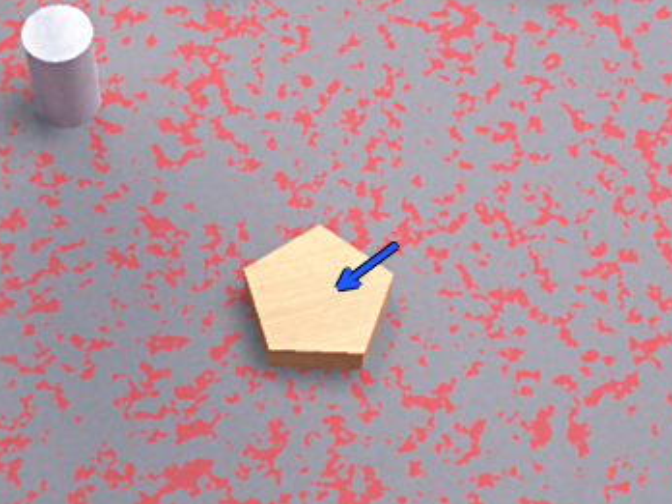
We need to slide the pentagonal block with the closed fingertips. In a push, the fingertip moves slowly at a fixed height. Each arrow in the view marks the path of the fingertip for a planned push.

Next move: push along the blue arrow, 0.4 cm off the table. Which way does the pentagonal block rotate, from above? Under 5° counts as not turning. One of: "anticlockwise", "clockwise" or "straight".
straight
